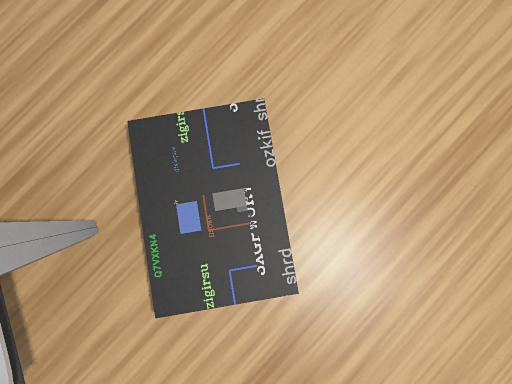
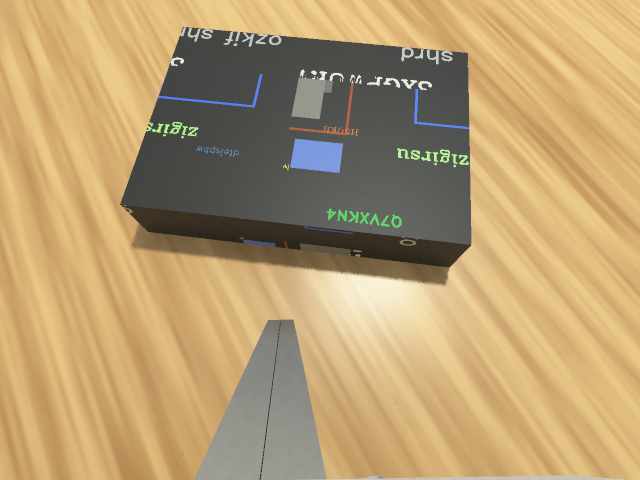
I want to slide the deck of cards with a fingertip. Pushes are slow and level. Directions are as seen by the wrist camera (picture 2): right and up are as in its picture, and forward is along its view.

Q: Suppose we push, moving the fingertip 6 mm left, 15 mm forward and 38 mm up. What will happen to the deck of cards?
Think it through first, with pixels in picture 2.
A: The push goes from (282, 332) to (267, 197).
In picture 2, it goes mostly up.
The center of mass is at (309, 141). Projected to the push's height, it's at (310, 146).
The push's line passes left of the center of mass.
Pushing up, left of the center of mass, turns it clockwise.
Answer: It slides, and turns clockwise by about 10° (seen from above).
